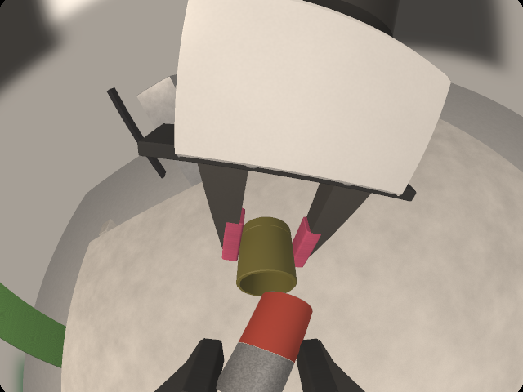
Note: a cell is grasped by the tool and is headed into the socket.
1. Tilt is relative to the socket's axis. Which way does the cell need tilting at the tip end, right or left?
Left
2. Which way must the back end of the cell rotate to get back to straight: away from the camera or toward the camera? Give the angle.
Away from the camera, 3°
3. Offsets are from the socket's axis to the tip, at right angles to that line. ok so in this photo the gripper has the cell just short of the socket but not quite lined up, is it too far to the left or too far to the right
too far to the right
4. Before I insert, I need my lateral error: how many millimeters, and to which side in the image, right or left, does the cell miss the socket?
10 mm, right
